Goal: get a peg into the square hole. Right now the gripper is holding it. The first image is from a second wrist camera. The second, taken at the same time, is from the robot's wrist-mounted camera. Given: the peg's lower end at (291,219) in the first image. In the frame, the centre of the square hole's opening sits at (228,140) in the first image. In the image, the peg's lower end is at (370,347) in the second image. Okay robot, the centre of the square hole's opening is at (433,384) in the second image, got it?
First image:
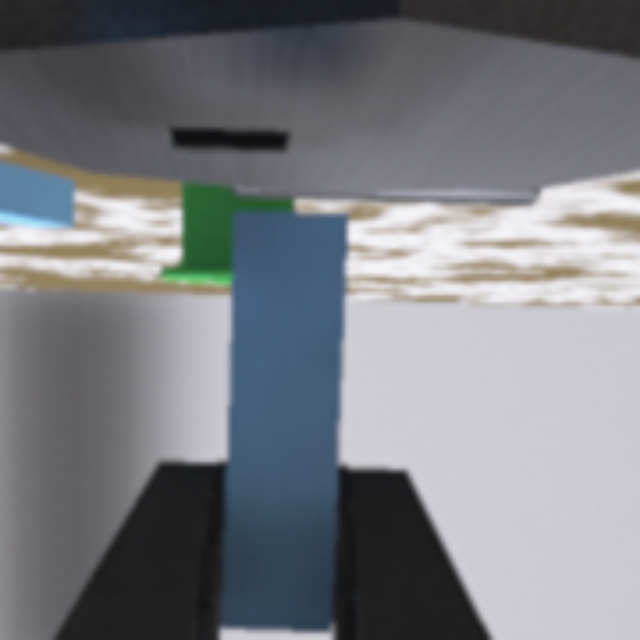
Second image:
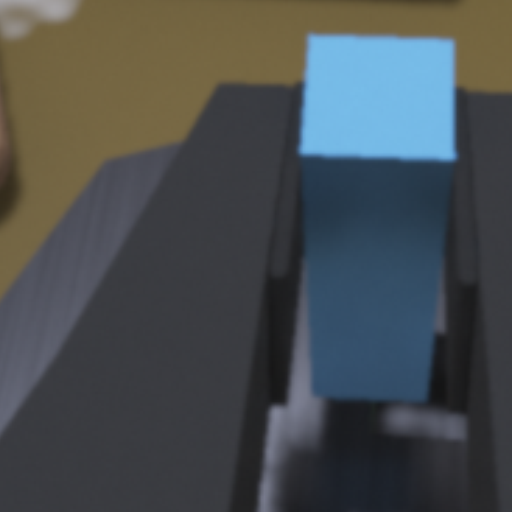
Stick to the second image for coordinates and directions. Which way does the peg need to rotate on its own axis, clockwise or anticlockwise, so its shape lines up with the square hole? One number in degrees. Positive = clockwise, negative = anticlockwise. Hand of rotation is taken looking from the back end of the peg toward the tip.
2

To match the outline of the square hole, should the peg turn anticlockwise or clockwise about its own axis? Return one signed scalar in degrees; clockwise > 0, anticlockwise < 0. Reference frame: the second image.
2
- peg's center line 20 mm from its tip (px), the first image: (284,397)
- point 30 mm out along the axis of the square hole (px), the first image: (221,409)
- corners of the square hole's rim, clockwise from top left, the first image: (166,127), (288,131), (284,152), (174,149)
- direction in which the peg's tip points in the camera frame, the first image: [0.03, -0.99, -0.15]
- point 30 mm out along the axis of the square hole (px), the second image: (449,247)
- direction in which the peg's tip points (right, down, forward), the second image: [0.00, 0.57, 0.82]
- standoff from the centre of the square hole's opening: 8.3 mm
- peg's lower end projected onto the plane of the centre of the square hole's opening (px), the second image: (369,381)
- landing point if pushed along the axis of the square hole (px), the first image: (294,142)

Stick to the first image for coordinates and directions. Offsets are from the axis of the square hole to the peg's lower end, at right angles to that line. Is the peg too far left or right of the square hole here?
right

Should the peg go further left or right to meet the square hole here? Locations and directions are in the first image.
left

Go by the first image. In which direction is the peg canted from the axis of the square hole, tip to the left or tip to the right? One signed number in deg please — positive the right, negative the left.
0
